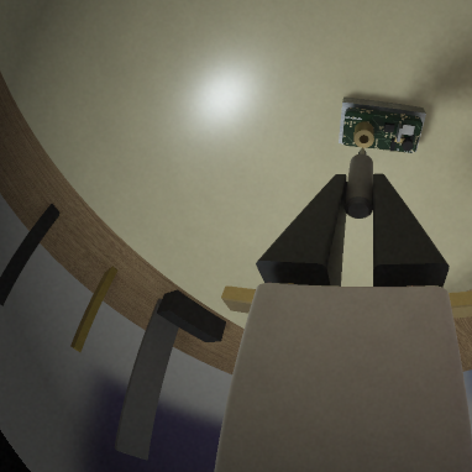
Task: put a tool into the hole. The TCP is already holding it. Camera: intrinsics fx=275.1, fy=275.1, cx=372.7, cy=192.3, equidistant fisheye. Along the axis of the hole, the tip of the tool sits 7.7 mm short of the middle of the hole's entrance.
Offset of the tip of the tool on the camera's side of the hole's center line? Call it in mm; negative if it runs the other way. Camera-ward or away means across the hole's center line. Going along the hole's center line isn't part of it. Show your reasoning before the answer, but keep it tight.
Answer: Tip at [362, 147], hole at [364, 139]
Gap along the axis ≈ 7.7 mm
Pushed straight in, it lands at [362, 142]
Its miss has a component of 2.9 px away from the camera
Scale that way ≈ 1.34 px/mm
Offset = 2.9 / 1.34 = 2.2 mm
Final answer: -2.2
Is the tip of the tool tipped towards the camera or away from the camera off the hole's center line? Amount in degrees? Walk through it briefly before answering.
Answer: If it were straight, the tool would be seen about 29° from end-on
It's seen about 28° from end-on
Its tail end leans 29 - 28 = 1° towards the camera, so its tip points away from the camera
Final answer: Away, 1°
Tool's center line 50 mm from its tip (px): [359, 196]
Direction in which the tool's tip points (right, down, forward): [0.00, -0.60, 0.80]
